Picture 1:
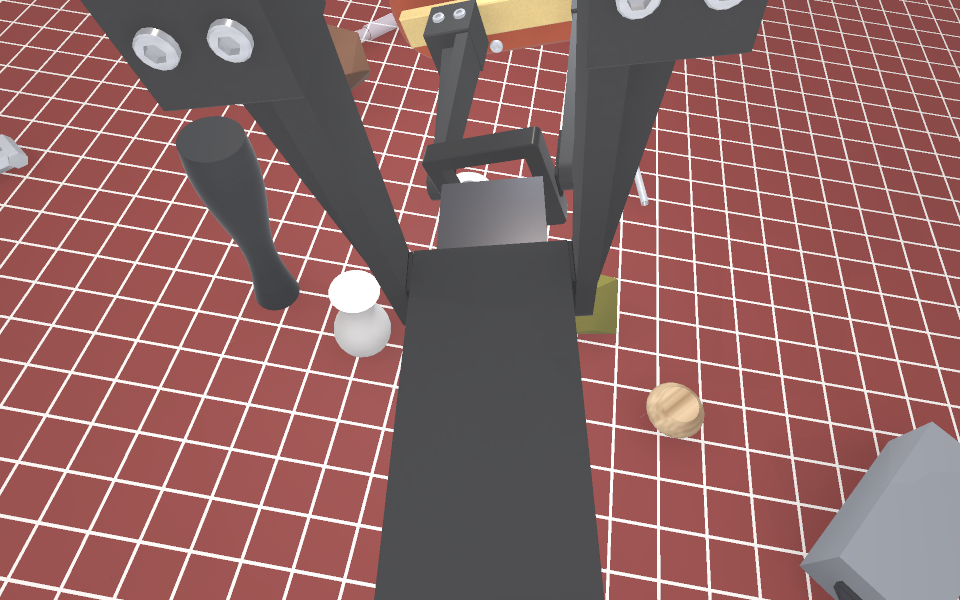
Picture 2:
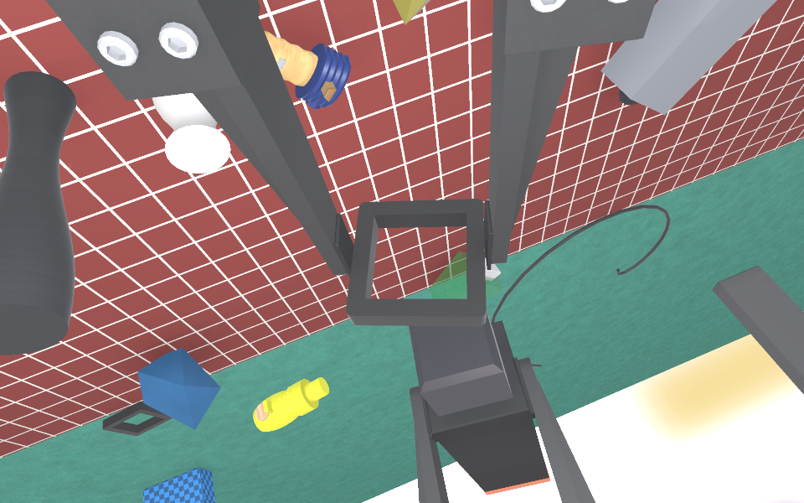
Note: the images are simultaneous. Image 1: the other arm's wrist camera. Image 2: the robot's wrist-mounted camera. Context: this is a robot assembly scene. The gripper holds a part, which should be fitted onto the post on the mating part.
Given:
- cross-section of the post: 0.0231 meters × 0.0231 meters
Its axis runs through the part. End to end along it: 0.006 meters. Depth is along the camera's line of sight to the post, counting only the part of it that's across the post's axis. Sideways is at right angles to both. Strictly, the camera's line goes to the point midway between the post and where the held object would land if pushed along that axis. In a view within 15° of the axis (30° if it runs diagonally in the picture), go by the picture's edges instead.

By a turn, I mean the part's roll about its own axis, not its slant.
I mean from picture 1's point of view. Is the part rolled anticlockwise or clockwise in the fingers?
Anticlockwise
